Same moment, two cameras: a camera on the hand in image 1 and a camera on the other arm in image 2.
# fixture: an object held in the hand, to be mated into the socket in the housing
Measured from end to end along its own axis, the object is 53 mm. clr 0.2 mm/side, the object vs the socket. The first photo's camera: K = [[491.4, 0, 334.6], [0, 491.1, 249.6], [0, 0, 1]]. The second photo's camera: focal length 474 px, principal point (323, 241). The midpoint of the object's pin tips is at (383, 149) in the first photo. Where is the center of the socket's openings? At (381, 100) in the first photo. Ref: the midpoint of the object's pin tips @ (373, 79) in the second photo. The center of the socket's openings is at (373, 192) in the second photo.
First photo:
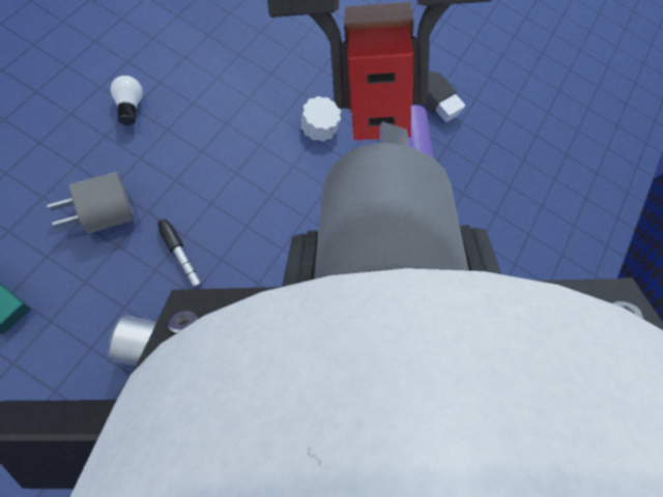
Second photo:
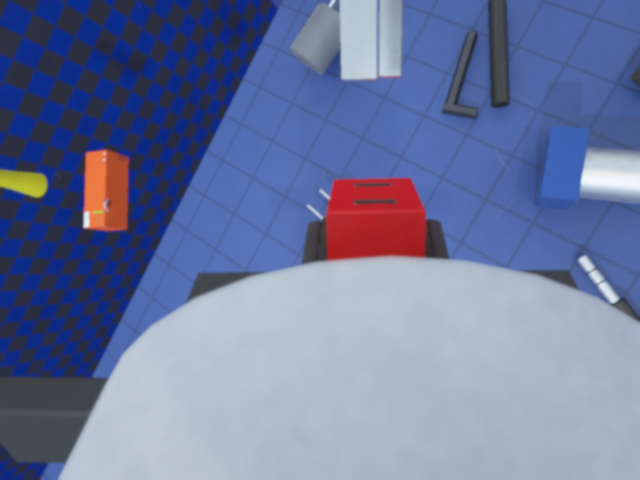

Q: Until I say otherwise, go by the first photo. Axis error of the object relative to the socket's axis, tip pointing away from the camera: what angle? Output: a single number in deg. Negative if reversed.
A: 0.2
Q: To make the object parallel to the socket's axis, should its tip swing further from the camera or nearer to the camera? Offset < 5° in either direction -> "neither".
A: neither
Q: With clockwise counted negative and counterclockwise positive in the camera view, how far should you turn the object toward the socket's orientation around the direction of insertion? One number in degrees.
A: +22.6°
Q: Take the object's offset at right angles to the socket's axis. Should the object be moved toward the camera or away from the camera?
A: toward the camera
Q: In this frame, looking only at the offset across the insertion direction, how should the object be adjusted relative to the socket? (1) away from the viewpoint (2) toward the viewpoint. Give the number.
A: 2
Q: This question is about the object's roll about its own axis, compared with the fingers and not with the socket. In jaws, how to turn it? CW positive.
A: -22.6°
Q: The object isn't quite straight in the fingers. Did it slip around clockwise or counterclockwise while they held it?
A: It slipped around clockwise, 22.6 degrees.
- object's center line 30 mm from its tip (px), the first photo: (387, 230)
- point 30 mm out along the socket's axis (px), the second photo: (373, 20)
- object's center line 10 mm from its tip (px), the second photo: (373, 18)
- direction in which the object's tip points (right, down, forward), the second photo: [0.04, 0.94, 0.35]
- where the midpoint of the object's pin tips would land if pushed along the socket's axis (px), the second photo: (374, 189)
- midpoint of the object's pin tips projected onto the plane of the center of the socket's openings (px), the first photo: (380, 108)
